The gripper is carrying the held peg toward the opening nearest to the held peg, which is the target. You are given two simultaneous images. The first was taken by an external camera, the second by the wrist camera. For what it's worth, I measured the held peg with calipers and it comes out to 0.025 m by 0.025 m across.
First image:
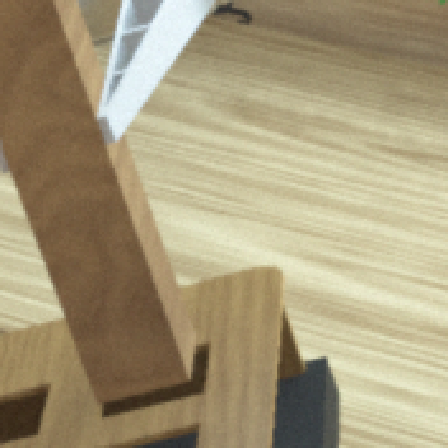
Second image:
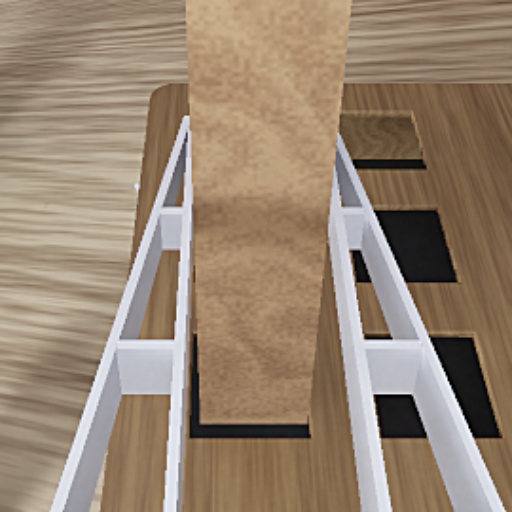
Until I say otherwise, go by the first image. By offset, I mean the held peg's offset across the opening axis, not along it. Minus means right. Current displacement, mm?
1 mm

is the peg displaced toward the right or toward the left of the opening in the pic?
toward the left
